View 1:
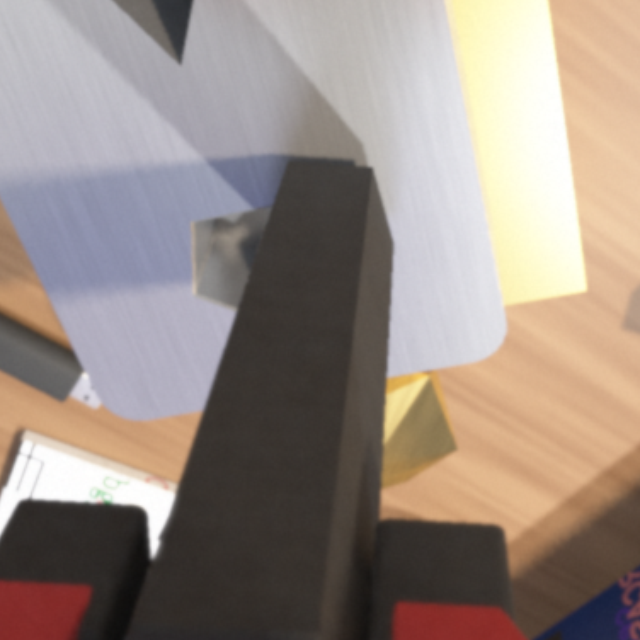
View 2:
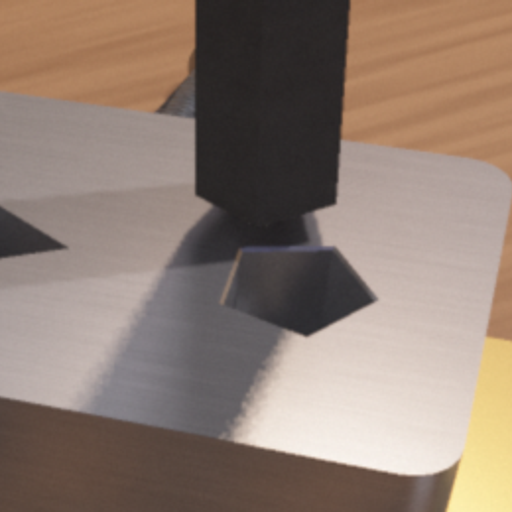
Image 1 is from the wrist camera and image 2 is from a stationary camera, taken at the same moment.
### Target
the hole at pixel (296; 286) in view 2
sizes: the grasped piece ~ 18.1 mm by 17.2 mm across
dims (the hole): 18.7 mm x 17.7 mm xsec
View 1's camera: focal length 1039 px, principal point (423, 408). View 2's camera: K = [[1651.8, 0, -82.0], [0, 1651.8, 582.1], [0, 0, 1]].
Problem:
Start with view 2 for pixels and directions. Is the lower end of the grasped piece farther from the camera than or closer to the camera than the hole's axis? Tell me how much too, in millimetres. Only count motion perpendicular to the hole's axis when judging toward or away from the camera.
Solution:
14 mm farther
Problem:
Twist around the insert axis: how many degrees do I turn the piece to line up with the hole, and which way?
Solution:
16°, counterclockwise
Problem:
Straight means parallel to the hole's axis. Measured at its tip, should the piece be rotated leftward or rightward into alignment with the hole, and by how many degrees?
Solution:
Leftward, 5°
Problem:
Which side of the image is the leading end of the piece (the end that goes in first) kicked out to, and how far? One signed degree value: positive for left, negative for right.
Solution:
-5°
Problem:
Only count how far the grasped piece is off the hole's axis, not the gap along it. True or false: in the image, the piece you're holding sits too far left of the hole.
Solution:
True
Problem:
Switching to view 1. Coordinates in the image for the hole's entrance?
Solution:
(250, 265)
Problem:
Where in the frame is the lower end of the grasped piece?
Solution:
(329, 218)
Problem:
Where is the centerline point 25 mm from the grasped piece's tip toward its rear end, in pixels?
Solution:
(313, 297)
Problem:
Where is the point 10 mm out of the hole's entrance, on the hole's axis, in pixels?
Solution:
(240, 300)
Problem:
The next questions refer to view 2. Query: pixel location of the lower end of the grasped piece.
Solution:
(268, 189)
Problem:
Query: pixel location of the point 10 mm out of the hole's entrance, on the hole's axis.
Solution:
(306, 218)
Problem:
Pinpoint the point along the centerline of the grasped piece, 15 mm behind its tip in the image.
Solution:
(272, 83)
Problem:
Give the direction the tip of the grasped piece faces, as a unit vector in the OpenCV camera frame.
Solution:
[0.12, 0.71, 0.70]
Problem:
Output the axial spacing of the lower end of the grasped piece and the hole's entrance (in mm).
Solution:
4
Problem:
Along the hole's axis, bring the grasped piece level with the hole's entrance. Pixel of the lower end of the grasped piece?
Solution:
(265, 216)
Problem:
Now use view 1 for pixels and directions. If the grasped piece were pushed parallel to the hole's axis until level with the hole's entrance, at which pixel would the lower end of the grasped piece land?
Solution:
(331, 205)
